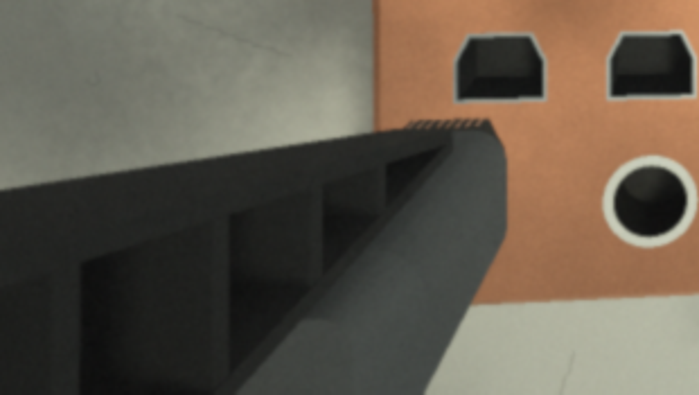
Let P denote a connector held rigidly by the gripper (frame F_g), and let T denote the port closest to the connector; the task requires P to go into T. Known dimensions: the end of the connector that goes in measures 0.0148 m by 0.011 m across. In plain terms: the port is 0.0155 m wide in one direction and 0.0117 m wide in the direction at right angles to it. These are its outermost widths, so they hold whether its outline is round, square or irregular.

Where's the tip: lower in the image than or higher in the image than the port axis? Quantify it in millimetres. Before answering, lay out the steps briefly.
Tip at [450, 158], port at [500, 67]
Gap along the axis ≈ 38.0 mm
Pushed straight in, it lands at [514, 71]
Its miss has a component of 4.5 px toward the bottom of the picture
Scale that way ≈ 5.33 px/mm
Offset = 4.5 / 5.33 = 0.8 mm
So: 0.8 mm lower
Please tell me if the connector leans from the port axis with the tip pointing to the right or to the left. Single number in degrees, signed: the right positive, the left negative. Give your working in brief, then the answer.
Tip at [450, 158]
30 mm back along its center line: [361, 265]
If it were straight, that would be at [360, 279]
The difference has a component of 0.7 px to the right
At about 10.18 px/mm, that's 0.7 / 10.18 = 0.1 mm
Its back end leans asin(0.1 / 30) = 0° that way
So: 0
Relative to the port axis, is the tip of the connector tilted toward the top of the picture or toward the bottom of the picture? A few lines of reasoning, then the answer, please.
Tip at [450, 158]
30 mm back along its center line: [361, 265]
If it were straight, that would be at [360, 279]
The difference has a component of 14.0 px toward the top of the picture
At about 9.41 px/mm, that's 14.0 / 9.41 = 1.5 mm
Its back end leans asin(1.5 / 30) = 3° that way, so its tip points toward the bottom of the picture
So: down
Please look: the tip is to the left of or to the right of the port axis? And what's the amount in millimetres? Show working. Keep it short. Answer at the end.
Tip at [450, 158], port at [500, 67]
Gap along the axis ≈ 38.0 mm
Pushed straight in, it lands at [514, 71]
Its miss has a component of 14.1 px to the right
Scale that way ≈ 5.58 px/mm
Offset = 14.1 / 5.58 = 2.5 mm
So: 2.5 mm right
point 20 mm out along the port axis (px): [468, 106]
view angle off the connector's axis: 25 deg
